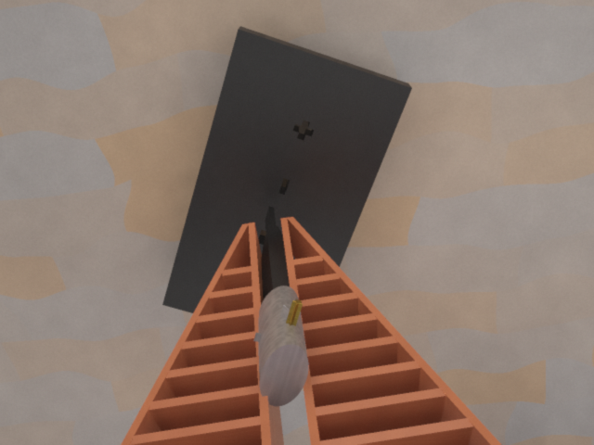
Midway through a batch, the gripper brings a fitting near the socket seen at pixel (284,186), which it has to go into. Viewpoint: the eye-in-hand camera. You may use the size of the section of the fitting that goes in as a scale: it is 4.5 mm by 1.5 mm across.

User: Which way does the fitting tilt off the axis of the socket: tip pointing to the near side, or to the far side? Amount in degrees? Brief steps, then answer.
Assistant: If it were straight, the fitting would be seen about 24° from end-on
It's seen about 23° from end-on
Its back end leans 24 - 23 = 1° to the near side, so its tip points to the far side
Final answer: Far side, 1 deg
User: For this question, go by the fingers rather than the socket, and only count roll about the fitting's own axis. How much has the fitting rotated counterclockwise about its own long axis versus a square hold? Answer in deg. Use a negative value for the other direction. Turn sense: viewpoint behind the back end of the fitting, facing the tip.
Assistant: -23
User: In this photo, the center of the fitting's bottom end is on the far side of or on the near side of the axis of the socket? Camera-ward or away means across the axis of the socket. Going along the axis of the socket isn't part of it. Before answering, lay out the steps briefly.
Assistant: Tip at [269, 213], socket at [284, 186]
Gap along the axis ≈ 5.0 mm
Pushed straight in, it lands at [270, 206]
Its miss has a component of 21.7 px to the far side
Scale that way ≈ 3.15 px/mm
Offset = 21.7 / 3.15 = 6.9 mm
Final answer: Far side
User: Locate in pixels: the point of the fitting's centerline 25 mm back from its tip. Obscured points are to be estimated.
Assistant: [272, 252]
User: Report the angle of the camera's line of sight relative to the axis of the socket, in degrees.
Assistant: 21 deg
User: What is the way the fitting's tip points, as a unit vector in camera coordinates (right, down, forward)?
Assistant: [-0.08, -0.40, 0.91]
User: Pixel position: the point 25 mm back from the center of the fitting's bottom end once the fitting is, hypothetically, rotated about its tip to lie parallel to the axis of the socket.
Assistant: [263, 253]
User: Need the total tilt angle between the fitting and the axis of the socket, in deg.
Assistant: 5 deg
